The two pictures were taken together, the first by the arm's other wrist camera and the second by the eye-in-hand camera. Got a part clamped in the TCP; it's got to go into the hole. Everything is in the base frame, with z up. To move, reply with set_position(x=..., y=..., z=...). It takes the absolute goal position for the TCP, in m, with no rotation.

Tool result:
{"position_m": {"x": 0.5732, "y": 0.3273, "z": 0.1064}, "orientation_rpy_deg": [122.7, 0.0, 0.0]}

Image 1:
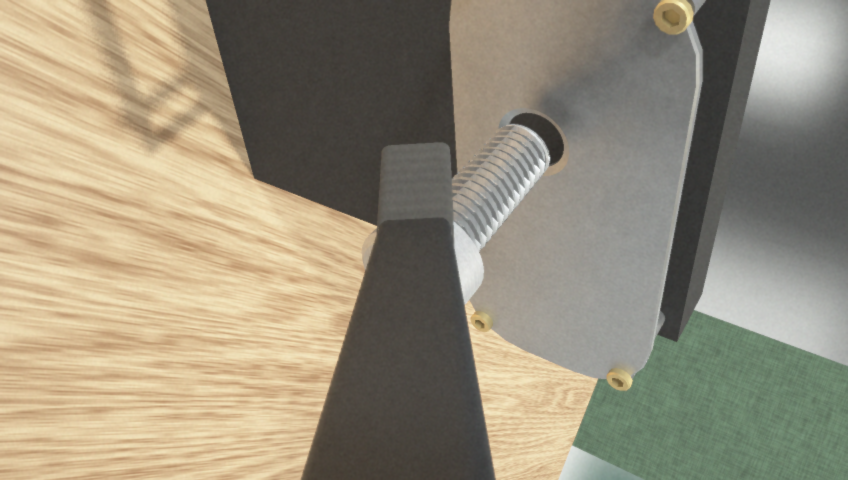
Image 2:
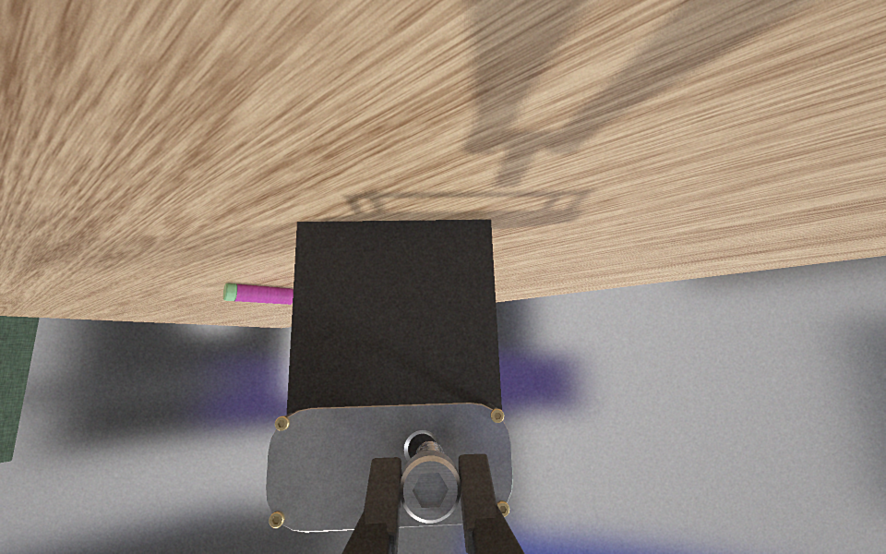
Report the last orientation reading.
[122.7, 0.0, 0.0]
